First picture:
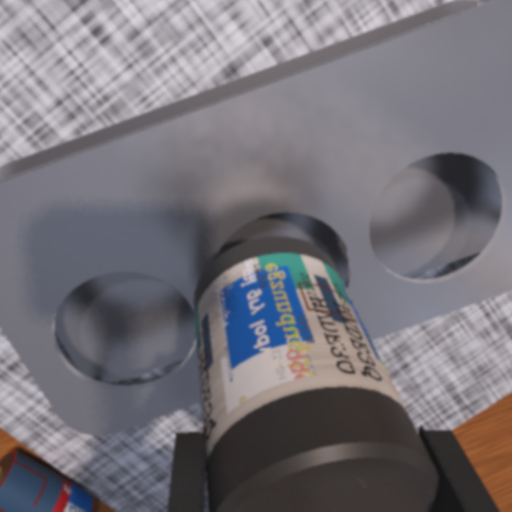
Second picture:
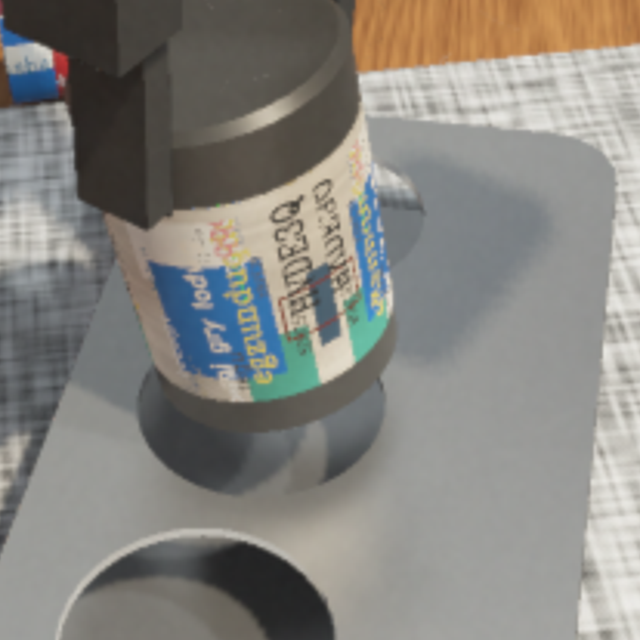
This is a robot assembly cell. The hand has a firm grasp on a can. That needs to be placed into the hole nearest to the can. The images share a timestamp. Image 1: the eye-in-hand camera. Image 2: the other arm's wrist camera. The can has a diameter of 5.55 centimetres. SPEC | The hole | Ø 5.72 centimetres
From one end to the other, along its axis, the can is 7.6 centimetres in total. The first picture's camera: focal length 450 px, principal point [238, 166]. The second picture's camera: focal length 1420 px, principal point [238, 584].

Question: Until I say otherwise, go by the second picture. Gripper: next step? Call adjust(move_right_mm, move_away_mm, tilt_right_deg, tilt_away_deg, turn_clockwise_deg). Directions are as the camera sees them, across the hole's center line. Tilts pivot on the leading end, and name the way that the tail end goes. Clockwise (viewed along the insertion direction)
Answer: adjust(-4.1, -6.7, 9, -3, 0)
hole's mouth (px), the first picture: [281, 277]
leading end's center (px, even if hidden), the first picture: [266, 292]
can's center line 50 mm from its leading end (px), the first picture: [300, 417]
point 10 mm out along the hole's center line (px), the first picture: [286, 291]
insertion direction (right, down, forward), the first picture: [-0.11, -0.31, 0.94]
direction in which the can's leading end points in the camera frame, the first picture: [-0.14, -0.47, 0.87]
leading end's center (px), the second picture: [276, 351]
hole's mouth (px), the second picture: [260, 401]
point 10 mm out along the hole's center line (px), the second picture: [259, 370]
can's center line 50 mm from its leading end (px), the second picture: [231, 166]
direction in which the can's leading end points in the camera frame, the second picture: [0.20, 0.62, 0.76]
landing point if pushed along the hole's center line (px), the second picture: [277, 379]
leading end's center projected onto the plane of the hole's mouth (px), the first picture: [262, 278]
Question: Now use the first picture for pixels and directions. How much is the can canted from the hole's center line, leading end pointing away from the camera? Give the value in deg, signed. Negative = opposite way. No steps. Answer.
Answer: -10
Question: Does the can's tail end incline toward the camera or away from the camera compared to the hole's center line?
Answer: away
